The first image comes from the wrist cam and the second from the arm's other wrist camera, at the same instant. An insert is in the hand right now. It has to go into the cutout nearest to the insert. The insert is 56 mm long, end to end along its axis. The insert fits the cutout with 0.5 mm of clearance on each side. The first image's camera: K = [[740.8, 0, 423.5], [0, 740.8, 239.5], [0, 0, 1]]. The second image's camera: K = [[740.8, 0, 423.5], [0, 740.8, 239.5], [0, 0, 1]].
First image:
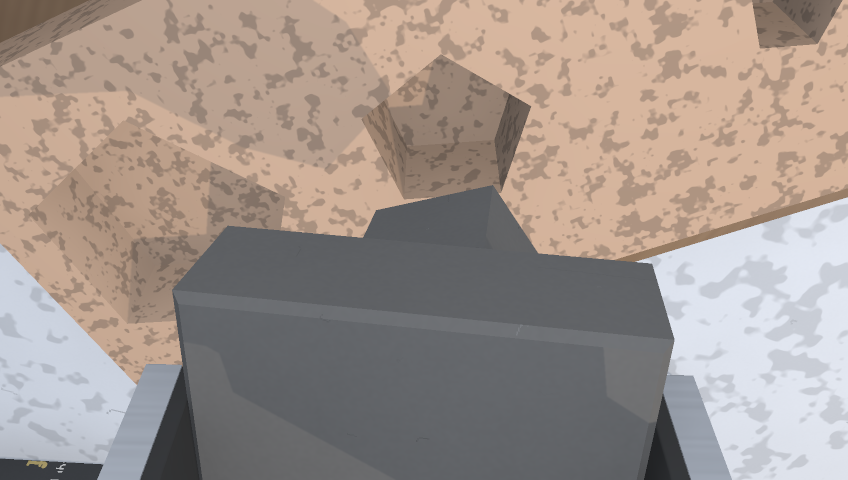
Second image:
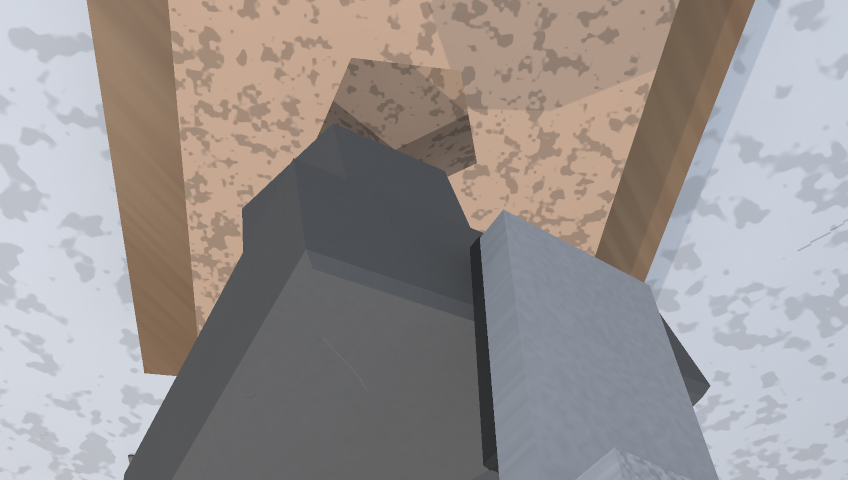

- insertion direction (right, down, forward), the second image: [0.01, -0.60, 0.80]

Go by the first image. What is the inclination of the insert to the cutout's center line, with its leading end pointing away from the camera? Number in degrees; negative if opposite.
11

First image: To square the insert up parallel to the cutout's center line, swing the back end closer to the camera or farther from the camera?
farther

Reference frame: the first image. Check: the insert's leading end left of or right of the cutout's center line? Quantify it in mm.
right, 1 mm
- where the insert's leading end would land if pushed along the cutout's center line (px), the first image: (451, 167)

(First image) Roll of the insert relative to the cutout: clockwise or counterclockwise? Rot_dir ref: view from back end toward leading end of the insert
clockwise

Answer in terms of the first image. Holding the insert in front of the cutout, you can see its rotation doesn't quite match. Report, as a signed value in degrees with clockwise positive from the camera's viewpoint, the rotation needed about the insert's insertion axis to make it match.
-24 degrees
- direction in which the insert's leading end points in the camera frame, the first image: [0.13, -0.44, 0.89]
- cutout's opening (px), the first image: (447, 137)
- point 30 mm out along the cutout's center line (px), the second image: (392, 211)

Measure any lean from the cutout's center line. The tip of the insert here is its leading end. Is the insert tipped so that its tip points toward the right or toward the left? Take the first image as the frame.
Its tip points toward the right.

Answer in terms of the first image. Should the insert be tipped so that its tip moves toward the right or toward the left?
Its tip should move toward the left.
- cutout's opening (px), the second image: (398, 130)
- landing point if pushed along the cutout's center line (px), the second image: (365, 118)
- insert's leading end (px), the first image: (455, 270)
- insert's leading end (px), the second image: (349, 216)

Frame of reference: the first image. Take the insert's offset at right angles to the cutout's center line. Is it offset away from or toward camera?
Away

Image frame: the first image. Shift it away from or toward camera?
Toward
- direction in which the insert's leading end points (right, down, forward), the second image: [-0.21, -0.58, 0.79]
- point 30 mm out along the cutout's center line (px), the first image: (449, 218)
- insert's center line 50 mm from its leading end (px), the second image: (403, 448)

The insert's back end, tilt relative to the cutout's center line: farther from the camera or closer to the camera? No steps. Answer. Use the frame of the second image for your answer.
closer

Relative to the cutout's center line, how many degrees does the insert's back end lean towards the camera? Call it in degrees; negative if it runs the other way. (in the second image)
3
